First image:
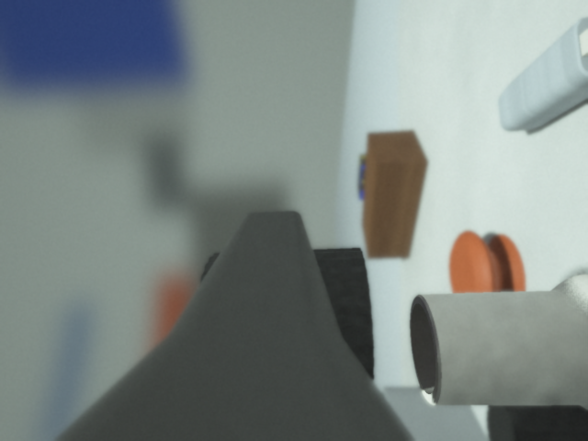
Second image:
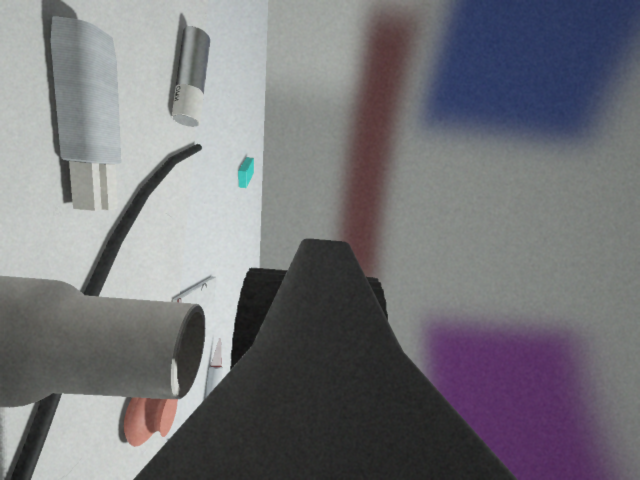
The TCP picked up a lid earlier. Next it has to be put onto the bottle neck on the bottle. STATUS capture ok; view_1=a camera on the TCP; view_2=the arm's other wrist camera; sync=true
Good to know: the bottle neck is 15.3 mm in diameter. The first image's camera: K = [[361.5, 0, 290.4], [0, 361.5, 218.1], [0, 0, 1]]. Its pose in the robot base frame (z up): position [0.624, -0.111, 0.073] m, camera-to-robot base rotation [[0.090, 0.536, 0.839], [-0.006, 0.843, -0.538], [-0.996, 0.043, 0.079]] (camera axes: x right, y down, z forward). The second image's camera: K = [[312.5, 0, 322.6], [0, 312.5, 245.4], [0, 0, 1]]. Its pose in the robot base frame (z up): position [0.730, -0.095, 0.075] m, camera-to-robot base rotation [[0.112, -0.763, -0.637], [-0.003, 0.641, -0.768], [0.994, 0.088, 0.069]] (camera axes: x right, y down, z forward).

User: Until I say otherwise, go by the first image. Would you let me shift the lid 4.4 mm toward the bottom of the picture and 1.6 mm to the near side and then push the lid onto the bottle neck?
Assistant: Yes. It's already straight, so go ahead.
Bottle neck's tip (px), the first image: [421, 347]
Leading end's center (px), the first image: [363, 317]
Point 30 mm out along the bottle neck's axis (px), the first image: [222, 350]
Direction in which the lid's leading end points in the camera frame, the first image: [1.00, -0.04, -0.08]
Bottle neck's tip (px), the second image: [191, 349]
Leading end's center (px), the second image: [244, 328]
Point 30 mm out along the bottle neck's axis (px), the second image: [366, 360]
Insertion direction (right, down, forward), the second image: [-0.99, -0.09, -0.07]
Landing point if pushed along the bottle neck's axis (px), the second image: [200, 325]
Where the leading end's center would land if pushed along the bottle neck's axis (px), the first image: [415, 316]
